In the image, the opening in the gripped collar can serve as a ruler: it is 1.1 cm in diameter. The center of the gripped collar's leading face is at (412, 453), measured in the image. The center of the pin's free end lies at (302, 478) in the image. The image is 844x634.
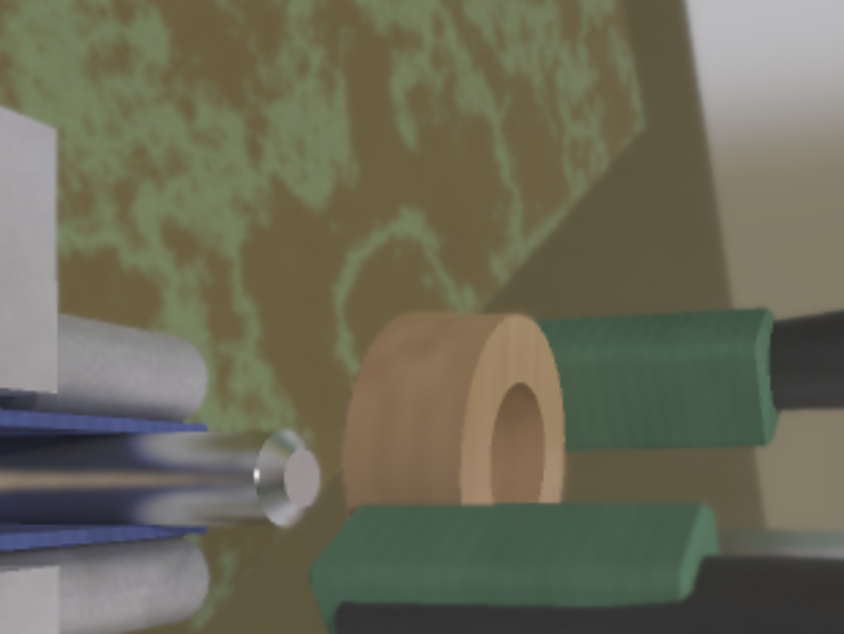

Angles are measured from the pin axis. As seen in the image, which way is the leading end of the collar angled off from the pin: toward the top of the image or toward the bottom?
top
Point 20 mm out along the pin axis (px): (537, 476)
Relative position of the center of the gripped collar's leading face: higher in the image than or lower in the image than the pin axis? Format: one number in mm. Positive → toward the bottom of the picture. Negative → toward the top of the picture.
-1.8
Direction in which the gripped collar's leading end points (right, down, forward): [-0.97, -0.05, 0.23]
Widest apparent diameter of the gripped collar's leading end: 281 px
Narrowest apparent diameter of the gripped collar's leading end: 127 px
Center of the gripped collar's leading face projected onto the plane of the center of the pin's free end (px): (280, 455)
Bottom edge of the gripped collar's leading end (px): (407, 592)
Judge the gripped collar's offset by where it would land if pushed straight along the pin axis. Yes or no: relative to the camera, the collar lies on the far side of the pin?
No
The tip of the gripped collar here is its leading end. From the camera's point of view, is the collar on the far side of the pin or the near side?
The near side
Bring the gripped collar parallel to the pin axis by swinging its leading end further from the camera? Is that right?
Yes
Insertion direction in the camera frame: [-0.96, 0.01, 0.29]
